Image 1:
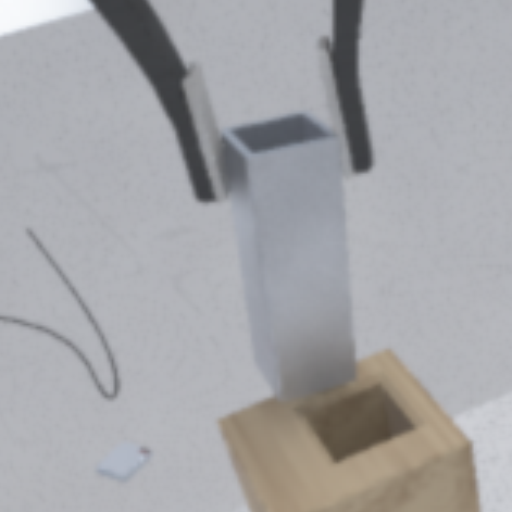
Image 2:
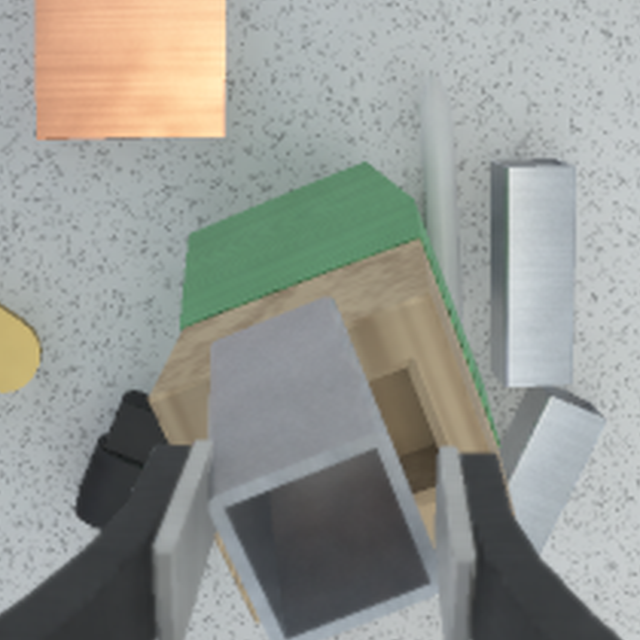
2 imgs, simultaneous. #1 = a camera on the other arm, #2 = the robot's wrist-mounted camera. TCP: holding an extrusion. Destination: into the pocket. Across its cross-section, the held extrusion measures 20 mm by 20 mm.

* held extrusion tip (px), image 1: (305, 369)
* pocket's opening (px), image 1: (357, 416)
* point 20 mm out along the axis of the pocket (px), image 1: (341, 347)
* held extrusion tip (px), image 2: (294, 378)
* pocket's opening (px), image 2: (368, 451)
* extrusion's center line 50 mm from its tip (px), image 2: (321, 506)
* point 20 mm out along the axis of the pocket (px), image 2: (368, 502)
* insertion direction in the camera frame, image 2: [0.01, -0.39, 0.92]
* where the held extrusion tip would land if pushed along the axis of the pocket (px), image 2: (296, 366)
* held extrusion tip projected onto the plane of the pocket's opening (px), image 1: (310, 387)

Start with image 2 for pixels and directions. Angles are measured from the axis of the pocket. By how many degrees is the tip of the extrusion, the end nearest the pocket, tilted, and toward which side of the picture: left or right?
6.5° to the left

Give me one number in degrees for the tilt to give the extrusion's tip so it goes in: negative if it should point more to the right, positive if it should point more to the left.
-6.5°

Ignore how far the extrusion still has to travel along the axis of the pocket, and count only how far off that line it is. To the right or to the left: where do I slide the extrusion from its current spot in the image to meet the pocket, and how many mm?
To the right, 12.3 mm

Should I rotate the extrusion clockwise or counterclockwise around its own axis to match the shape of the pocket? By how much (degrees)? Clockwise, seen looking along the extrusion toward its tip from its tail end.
counterclockwise, 0.4°

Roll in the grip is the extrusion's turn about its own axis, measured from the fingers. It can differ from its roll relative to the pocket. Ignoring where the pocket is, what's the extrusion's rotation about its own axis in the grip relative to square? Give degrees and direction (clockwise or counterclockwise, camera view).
22.2° counterclockwise

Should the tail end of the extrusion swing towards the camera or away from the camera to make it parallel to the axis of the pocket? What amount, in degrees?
away, 2.2°

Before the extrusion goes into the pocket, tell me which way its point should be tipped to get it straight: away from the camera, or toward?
Toward

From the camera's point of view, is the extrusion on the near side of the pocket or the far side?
The near side.

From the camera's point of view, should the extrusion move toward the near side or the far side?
Toward the far side.

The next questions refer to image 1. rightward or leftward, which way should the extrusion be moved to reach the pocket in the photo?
rightward

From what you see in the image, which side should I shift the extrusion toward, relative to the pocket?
The right
